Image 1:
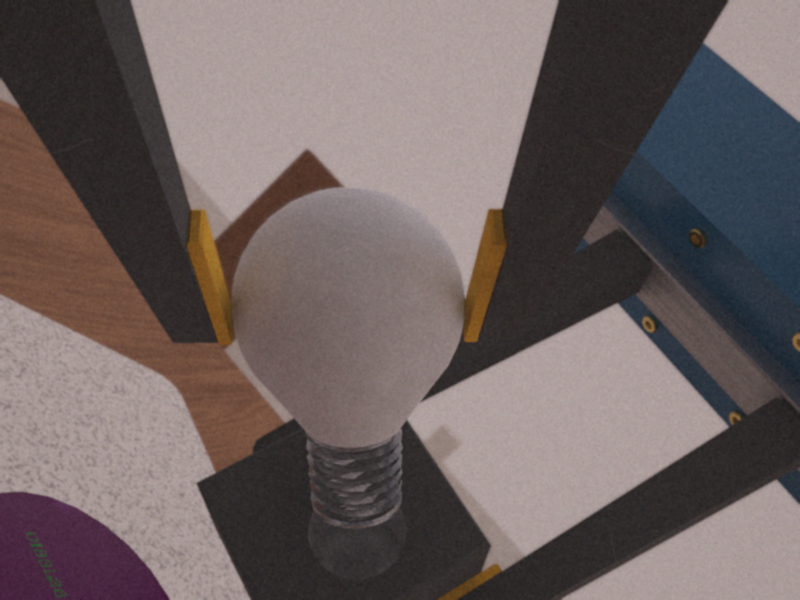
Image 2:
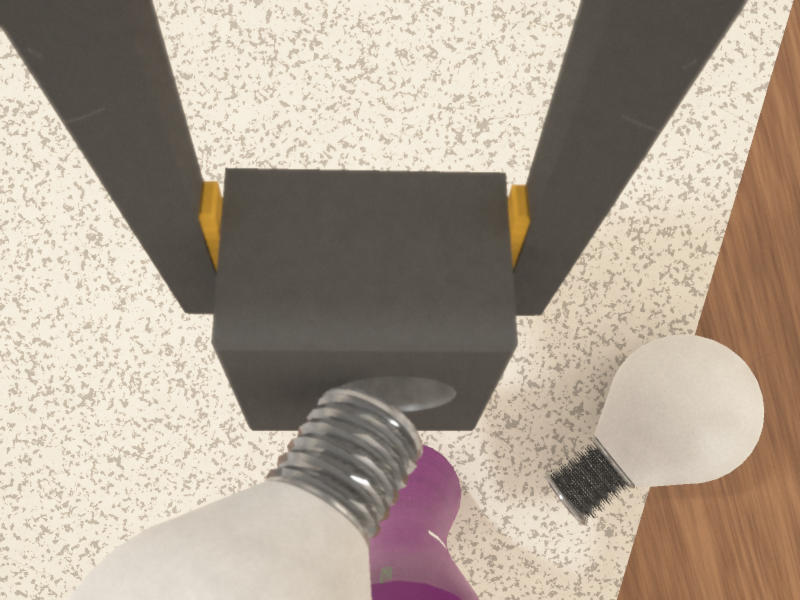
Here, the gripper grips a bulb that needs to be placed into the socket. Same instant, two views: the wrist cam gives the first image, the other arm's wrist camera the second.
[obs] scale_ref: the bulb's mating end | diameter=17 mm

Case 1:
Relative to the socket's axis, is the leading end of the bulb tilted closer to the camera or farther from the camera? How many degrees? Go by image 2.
Farther, 17°
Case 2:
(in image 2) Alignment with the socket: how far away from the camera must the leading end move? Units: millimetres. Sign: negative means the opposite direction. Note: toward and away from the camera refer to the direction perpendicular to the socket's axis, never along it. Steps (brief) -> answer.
Image 2: leading end at [373, 423], socket at [394, 395]
Image 1: leading end at [356, 501], socket at [357, 530]
Let g be the gap along the axis, d the offset away from image 2's camera, and s the offset to the right in image 2
s ≈ -3.1 mm
In image 2 it looks 4.0 mm out along the axis: 0.96 g + 0.29 d = 4.0
In image 1 it looks 0.0 mm across the axis (right is positive): -0.86 d + 0.51 s = 0.0
Solving: g = 4.7 mm, d = -1.8 mm
Answer: 1.8
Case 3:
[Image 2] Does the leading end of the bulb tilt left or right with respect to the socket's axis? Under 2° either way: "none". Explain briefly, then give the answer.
Leading end at [373, 423]
20 mm back along its center line: [299, 541]
If it were straight, that would be at [373, 570]
The difference has a component of 72.1 px left
At about 7.64 px/mm, that's 72.1 / 7.64 = 9.4 mm
Its rear end leans asin(9.4 / 20) = 28° that way, so its leading end points right
Answer: Right
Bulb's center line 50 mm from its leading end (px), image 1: [346, 240]
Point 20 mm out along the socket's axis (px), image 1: [356, 488]
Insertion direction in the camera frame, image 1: [-0.03, 0.57, 0.82]
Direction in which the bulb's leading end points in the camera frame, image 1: [0.01, 0.92, 0.39]
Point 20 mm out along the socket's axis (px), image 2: [396, 535]
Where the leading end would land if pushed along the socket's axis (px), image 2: [373, 391]
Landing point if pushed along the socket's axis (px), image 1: [357, 511]
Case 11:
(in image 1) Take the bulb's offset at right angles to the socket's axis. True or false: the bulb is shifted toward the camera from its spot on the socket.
False
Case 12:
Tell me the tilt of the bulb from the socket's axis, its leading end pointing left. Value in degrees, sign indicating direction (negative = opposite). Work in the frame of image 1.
-1
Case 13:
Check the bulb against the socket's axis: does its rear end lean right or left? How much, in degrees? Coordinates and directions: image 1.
Left, 1°
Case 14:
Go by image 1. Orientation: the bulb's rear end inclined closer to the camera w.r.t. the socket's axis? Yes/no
No
